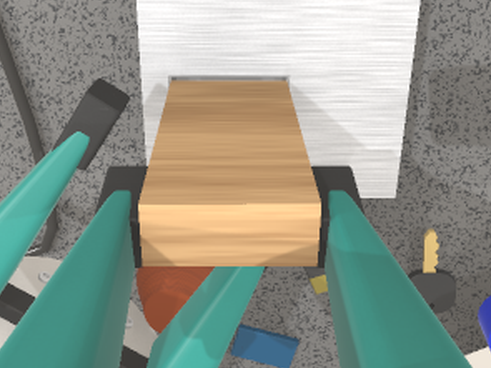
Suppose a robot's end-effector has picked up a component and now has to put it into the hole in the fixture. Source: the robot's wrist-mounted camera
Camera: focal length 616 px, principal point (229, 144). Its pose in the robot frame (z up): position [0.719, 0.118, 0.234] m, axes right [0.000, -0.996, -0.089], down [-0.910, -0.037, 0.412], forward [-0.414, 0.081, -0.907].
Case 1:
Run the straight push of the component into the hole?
Yes. It's lined up and straight, so slide it straight in.

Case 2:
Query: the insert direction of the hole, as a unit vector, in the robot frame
[0.00, 0.09, -1.00]

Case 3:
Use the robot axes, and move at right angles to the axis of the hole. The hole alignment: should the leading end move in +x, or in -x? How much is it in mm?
0.0 mm

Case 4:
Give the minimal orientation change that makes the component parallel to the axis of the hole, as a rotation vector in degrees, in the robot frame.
[0, 0, 0]

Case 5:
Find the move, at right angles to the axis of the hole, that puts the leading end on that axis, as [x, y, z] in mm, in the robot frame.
[0.0, 0.0, 0.0]
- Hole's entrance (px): (229, 100)
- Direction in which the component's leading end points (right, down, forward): [0.00, -0.41, 0.91]
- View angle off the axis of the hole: 20°
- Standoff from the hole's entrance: 1.9 mm
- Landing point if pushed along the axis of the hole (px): (228, 100)
